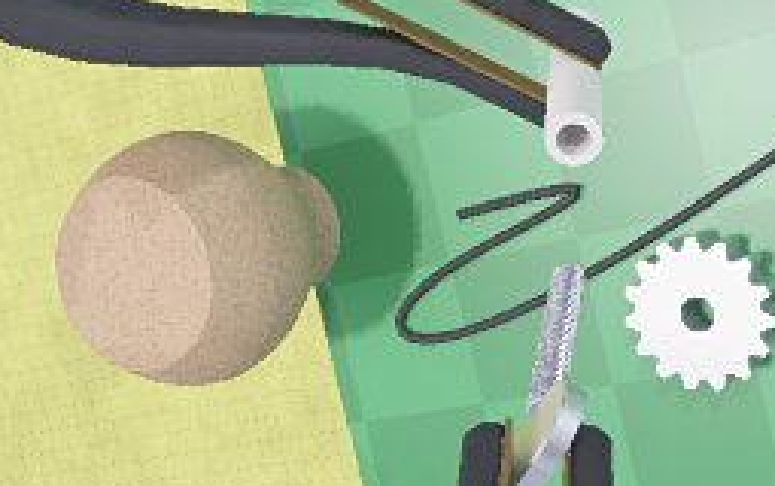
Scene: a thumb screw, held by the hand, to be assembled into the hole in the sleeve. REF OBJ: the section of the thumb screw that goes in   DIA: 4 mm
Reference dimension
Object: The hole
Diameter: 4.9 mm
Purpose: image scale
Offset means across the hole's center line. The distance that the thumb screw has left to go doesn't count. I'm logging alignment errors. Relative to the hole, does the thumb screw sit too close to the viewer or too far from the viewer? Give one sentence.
It sits too far from the viewer.
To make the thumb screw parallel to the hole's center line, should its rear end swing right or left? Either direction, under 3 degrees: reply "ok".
Right
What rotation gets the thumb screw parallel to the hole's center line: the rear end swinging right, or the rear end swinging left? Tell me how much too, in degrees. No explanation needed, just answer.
Right, 5 degrees
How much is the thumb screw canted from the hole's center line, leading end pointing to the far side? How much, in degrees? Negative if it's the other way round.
0
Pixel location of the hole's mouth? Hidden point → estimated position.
(573, 139)
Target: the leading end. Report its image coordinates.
(568, 276)
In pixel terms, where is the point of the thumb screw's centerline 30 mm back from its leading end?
(541, 427)
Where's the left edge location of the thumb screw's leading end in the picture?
(552, 275)
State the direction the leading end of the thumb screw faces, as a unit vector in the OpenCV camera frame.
[0.10, -0.41, 0.91]
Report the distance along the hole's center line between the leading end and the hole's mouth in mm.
25.0 mm
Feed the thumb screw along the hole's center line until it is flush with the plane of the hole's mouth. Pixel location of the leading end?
(571, 181)
